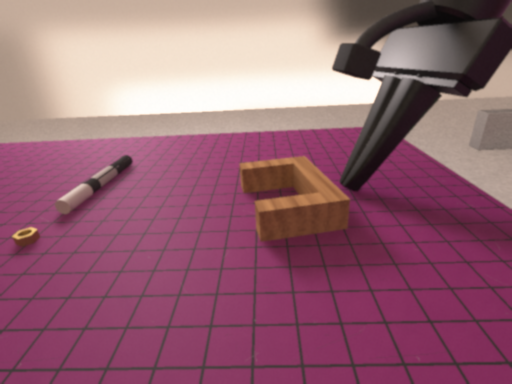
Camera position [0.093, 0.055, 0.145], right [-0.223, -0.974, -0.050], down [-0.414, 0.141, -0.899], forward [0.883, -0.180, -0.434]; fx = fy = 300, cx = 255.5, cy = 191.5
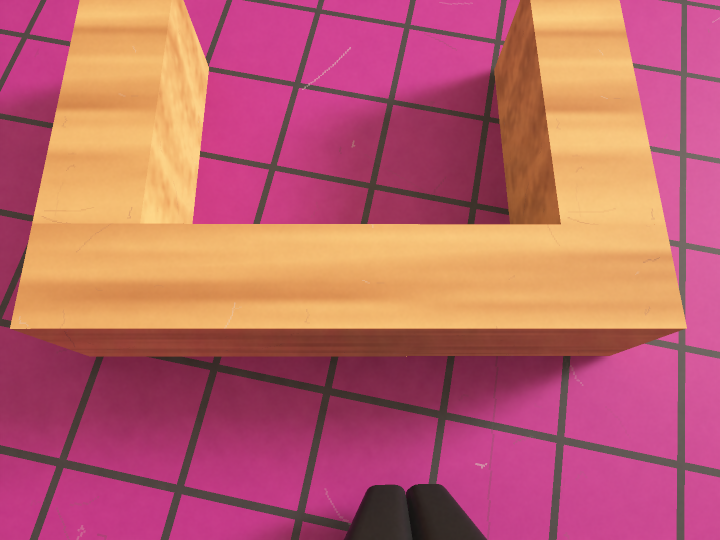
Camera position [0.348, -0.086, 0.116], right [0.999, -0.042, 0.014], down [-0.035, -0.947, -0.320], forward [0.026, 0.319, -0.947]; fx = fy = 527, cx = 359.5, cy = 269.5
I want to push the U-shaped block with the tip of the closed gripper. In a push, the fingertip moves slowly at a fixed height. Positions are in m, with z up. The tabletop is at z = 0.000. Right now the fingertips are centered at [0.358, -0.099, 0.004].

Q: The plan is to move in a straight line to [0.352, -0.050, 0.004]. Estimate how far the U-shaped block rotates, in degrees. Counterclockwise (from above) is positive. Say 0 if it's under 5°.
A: 0

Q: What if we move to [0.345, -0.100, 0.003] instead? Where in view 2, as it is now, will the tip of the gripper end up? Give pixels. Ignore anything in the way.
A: [340, 526]
